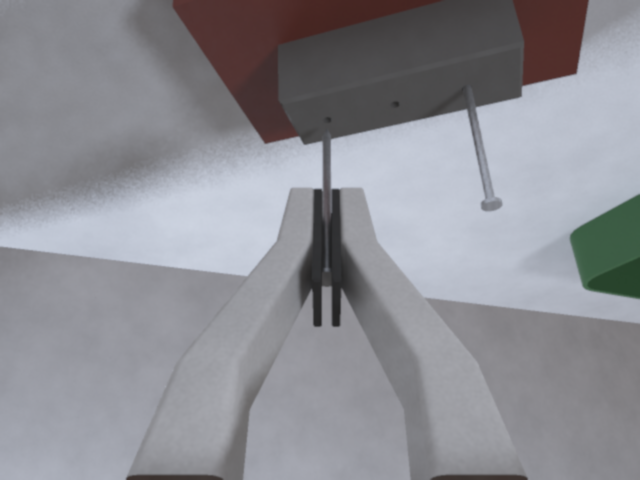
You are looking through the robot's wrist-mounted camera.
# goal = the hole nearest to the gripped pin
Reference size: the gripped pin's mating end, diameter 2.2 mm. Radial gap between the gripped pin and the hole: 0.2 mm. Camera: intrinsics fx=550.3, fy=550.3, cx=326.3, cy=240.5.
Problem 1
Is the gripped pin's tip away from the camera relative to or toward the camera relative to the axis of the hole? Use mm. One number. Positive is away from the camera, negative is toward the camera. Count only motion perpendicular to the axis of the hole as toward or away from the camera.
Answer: 1

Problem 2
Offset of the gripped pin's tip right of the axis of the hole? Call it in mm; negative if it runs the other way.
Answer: 0

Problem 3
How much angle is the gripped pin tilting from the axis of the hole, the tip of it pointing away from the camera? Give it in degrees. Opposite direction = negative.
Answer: 18

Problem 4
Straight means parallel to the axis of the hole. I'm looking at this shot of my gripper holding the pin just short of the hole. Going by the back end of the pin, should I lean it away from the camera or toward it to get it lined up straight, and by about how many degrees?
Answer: Away from the camera, 18°

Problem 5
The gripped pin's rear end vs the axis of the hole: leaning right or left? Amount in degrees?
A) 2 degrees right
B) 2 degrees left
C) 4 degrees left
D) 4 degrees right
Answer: B

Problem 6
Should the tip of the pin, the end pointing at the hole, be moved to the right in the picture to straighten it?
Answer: No

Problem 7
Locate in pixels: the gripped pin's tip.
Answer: (326, 129)

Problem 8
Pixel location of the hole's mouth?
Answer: (327, 120)

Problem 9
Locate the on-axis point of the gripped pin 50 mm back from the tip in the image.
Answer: (326, 271)

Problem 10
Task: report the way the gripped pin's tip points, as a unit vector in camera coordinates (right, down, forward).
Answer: [0.00, -0.72, 0.69]

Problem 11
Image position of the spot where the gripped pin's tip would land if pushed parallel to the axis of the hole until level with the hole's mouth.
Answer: (326, 121)

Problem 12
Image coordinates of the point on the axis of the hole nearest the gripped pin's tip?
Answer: (327, 127)

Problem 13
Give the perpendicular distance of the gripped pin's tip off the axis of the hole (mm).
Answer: 1 mm
